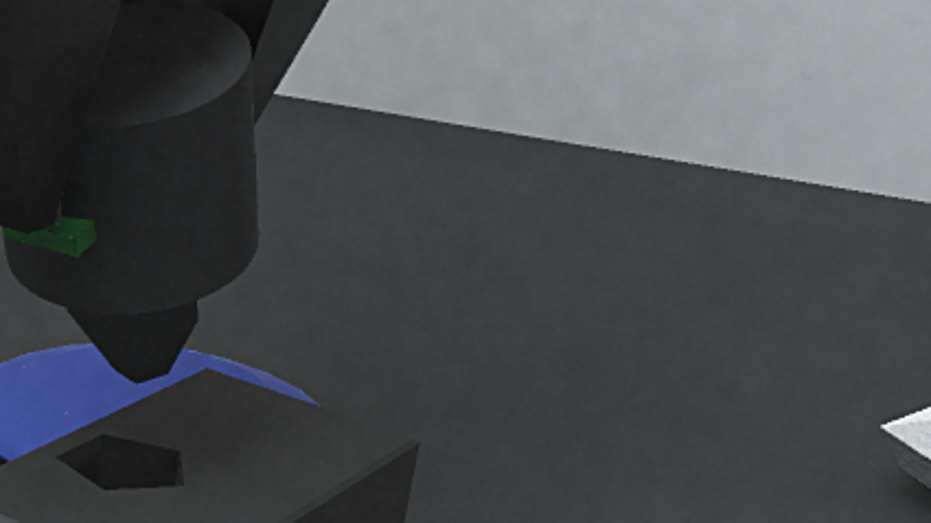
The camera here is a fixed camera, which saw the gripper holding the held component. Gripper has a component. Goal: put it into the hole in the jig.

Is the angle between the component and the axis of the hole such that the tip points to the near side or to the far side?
far side
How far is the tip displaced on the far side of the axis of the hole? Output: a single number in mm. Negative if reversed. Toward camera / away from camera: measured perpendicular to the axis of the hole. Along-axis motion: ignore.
+3.5
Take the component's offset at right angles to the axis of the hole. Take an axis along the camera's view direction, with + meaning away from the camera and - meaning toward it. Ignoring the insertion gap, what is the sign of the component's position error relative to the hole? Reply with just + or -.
+
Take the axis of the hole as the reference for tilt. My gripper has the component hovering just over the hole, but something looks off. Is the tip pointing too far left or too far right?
Too far right.
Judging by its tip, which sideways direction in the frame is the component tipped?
Right
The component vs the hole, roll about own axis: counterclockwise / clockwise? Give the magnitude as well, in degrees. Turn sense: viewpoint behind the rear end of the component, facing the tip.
counterclockwise, 3°
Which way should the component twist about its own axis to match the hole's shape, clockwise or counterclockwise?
clockwise
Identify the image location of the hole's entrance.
[125, 463]
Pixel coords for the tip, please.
[143, 366]
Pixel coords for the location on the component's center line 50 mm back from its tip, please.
[118, 111]
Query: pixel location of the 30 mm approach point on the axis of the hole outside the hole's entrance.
[144, 301]
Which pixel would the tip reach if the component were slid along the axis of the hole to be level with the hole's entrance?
[132, 455]
